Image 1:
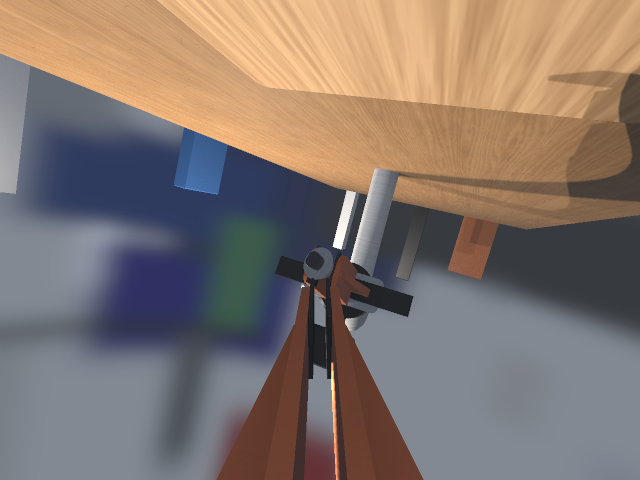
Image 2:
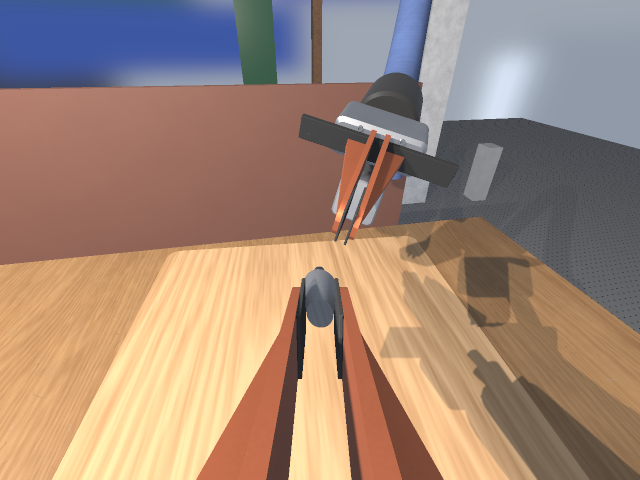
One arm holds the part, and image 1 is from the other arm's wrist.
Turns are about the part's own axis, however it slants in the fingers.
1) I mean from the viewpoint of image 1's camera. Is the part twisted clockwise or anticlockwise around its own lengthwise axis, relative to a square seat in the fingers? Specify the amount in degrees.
clockwise, 16 degrees

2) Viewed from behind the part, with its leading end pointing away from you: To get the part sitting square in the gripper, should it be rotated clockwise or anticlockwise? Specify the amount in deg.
clockwise, 16 degrees
